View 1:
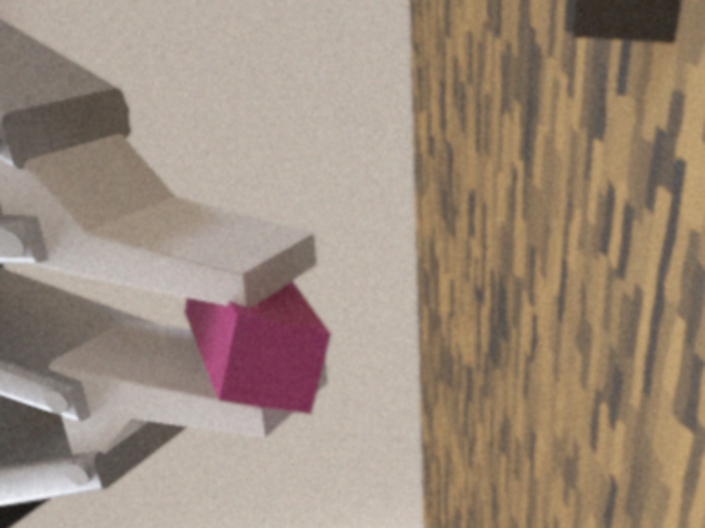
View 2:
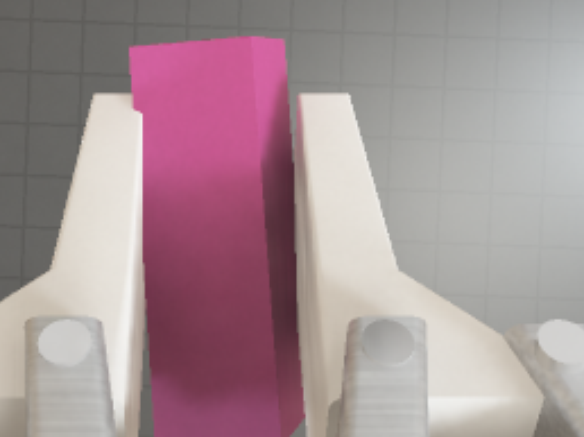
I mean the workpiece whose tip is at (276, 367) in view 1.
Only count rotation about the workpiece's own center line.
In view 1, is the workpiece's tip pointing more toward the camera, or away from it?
toward
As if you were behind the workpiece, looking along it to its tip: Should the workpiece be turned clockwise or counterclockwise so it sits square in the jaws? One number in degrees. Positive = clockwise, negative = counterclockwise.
19
